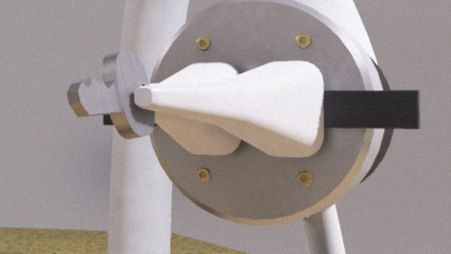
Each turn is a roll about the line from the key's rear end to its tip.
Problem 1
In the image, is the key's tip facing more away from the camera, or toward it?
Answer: toward
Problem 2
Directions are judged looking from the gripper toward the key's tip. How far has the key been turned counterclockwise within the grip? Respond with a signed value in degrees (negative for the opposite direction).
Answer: -12
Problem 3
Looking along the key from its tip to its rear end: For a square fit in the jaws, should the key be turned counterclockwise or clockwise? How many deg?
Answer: clockwise, 12 degrees
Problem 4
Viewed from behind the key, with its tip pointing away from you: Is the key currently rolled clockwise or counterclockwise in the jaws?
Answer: clockwise
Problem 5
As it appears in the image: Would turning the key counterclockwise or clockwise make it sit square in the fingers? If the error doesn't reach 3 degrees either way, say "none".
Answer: clockwise
